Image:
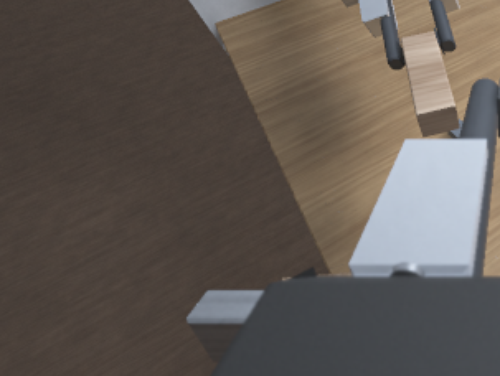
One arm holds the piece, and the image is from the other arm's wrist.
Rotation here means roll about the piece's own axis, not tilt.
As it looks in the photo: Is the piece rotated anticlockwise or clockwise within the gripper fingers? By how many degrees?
Clockwise, 11 degrees
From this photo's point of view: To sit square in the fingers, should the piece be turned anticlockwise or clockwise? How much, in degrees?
Anticlockwise, 11 degrees
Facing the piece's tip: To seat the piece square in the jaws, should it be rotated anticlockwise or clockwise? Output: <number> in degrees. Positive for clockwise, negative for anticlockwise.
-11
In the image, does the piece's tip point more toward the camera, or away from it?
Toward
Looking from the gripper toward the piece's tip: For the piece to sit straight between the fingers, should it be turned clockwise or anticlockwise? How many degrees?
Clockwise, 11 degrees
